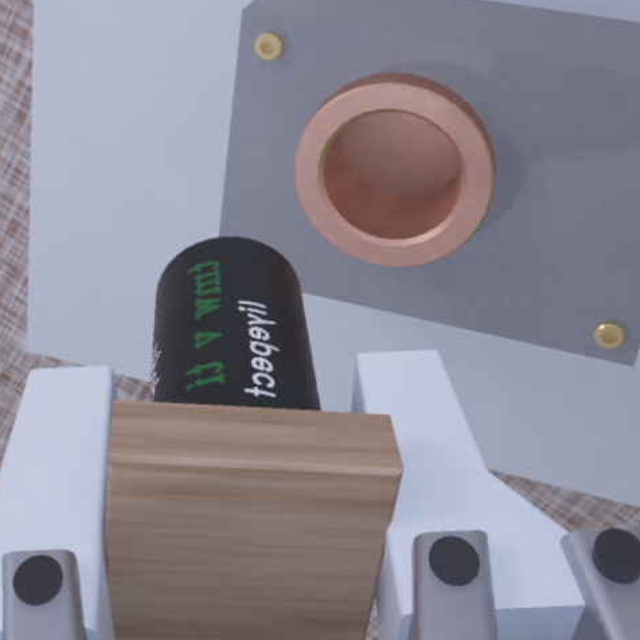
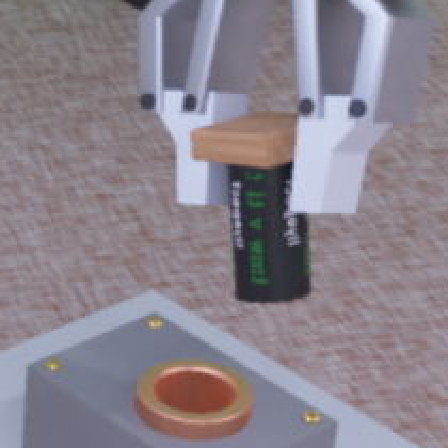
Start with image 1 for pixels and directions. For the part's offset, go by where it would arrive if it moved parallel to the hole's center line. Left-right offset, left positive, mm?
15.4 mm

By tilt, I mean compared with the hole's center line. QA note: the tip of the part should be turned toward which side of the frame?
Right

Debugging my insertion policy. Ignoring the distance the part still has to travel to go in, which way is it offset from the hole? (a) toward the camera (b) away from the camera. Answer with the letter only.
b
